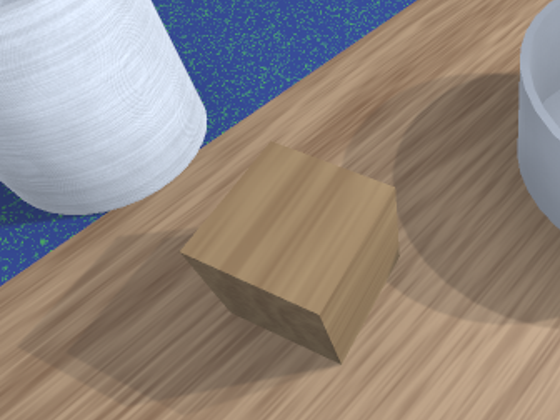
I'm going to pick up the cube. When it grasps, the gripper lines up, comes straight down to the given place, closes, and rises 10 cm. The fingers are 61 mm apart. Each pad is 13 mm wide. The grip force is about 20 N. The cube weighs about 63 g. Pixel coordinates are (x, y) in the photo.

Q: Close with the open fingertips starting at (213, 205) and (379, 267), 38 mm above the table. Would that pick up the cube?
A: Yes.
